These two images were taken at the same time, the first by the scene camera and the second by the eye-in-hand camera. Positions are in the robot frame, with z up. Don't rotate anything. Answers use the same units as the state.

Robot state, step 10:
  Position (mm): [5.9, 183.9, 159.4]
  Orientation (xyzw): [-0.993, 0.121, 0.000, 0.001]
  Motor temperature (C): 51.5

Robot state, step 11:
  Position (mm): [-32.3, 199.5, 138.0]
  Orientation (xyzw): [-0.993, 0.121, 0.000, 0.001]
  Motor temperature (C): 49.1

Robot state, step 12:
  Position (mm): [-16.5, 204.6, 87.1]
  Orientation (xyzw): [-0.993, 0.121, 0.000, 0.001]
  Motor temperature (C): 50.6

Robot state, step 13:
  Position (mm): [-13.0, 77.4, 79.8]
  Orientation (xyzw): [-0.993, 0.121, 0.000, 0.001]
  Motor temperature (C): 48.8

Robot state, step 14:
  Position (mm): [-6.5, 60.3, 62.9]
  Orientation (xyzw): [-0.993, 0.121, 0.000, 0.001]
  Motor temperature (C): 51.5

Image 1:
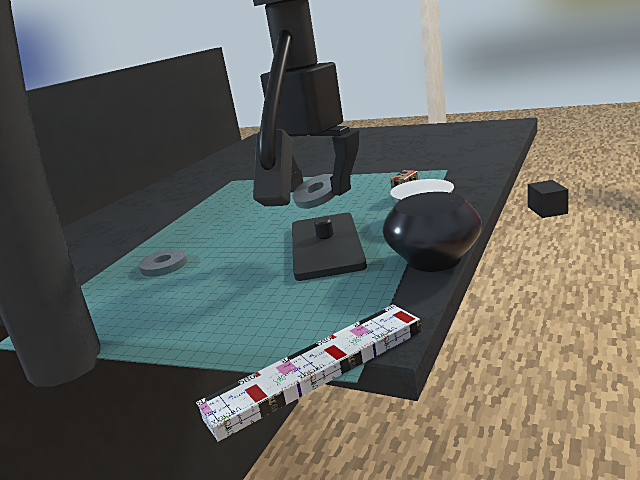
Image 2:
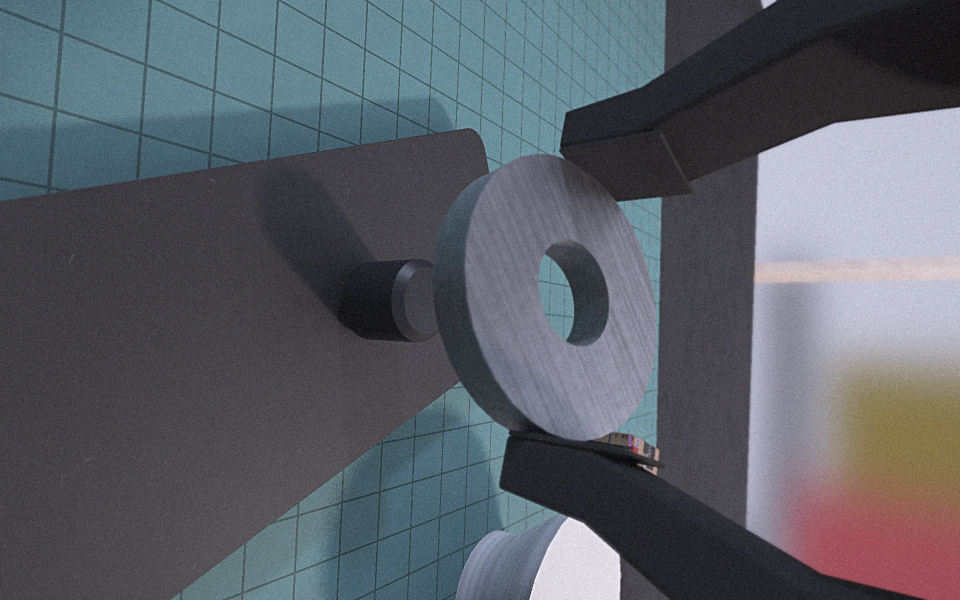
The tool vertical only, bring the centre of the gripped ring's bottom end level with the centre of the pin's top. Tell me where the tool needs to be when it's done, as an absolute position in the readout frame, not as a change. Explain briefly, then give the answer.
Now at [-6.5, 60.3, 62.9]
Move by [0.0, 0.0, -30.1]
x: -6.5 + 0.0 = -6.5
y: 60.3 + 0.0 = 60.3
z: 62.9 - 30.1 = 32.8
=> [-6.5, 60.3, 32.8]

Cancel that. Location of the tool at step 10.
[5.9, 183.9, 159.4]
